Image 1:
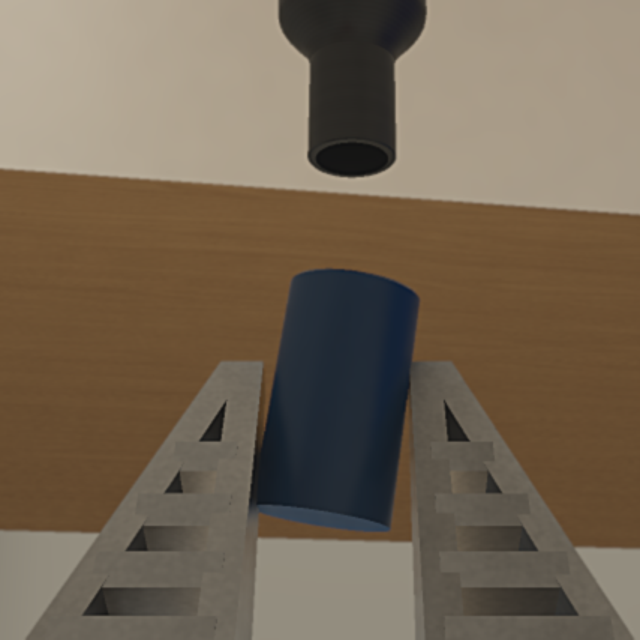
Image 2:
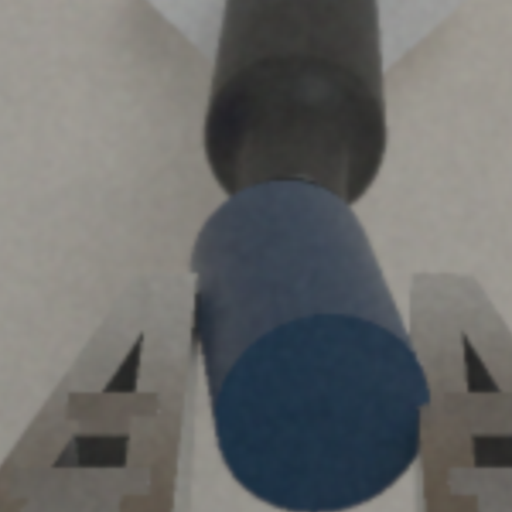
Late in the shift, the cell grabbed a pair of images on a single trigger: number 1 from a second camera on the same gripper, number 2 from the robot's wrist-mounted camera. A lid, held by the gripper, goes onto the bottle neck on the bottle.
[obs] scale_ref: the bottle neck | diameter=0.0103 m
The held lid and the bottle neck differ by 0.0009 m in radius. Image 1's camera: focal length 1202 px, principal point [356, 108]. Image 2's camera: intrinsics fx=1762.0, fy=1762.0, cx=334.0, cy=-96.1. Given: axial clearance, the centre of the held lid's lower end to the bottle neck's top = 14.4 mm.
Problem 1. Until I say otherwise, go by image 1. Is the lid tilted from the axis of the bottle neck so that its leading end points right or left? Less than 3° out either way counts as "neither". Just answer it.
Right
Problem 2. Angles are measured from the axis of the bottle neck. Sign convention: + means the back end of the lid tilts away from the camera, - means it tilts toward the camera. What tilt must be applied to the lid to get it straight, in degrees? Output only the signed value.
-4
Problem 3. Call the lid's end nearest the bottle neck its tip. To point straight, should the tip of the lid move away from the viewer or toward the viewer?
away
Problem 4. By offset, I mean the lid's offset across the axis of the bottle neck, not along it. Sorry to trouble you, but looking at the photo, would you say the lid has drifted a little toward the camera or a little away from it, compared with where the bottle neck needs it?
away
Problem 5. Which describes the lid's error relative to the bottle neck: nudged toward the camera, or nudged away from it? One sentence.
It's nudged away from the camera.
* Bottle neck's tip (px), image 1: [352, 159]
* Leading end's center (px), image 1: [355, 289]
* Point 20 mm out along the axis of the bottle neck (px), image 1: [351, 325]
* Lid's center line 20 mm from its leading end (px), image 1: [327, 470]
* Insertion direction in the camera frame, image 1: [0.00, -0.87, 0.49]
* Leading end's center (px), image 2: [280, 264]
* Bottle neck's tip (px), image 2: [290, 227]
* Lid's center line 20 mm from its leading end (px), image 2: [313, 381]
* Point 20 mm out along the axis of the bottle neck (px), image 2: [284, 343]
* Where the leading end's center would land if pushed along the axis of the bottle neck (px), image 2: [285, 187]
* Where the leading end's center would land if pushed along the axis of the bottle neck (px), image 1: [355, 173]
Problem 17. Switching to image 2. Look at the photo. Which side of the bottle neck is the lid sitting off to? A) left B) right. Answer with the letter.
A
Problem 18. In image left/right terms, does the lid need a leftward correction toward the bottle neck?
No
